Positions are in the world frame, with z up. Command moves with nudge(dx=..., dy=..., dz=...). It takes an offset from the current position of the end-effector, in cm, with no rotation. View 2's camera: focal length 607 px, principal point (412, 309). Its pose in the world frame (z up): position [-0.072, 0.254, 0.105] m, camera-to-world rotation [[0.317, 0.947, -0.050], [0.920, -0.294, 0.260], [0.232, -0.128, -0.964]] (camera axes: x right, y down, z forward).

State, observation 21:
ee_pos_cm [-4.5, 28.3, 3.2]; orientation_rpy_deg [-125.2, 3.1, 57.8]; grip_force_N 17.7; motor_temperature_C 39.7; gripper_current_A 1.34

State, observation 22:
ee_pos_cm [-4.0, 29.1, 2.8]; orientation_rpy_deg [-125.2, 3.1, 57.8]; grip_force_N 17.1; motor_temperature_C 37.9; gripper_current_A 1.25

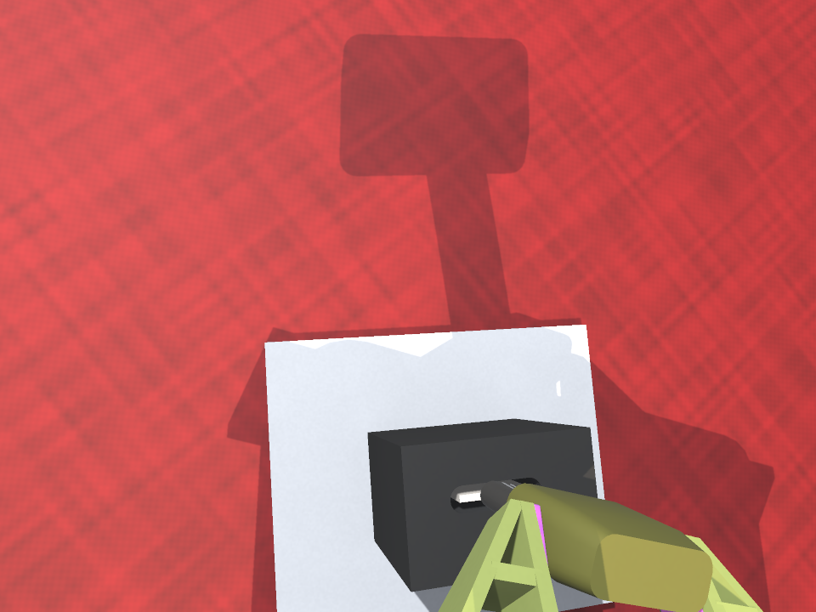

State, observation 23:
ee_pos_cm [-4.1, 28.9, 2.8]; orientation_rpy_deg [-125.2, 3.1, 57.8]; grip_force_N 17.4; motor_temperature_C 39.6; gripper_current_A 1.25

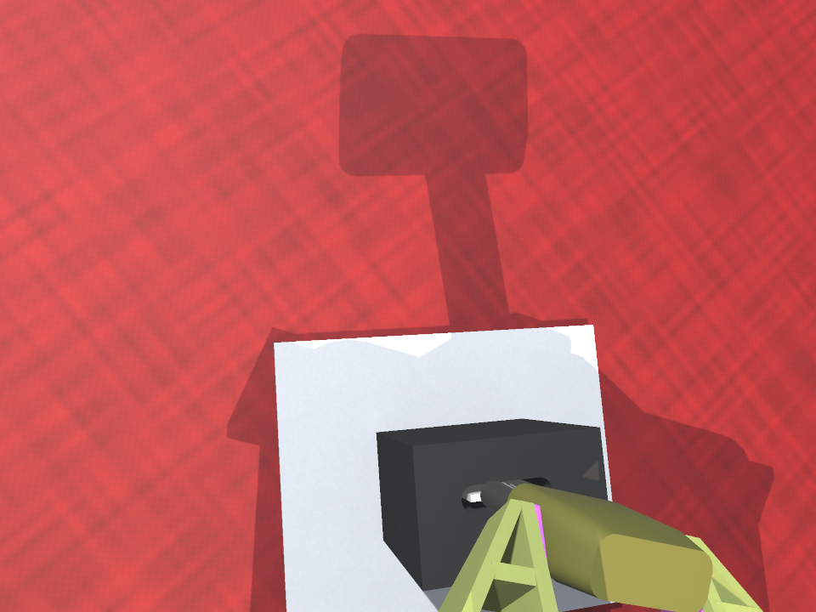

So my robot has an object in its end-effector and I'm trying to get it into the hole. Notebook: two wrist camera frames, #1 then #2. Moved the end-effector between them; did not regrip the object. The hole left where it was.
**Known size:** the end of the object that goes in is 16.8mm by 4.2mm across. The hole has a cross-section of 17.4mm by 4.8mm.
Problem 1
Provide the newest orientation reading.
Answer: [-125.2, 3.1, 57.8]
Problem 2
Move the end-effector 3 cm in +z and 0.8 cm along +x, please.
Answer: nudge(dx=0.8, dy=0.0, dz=3.0)
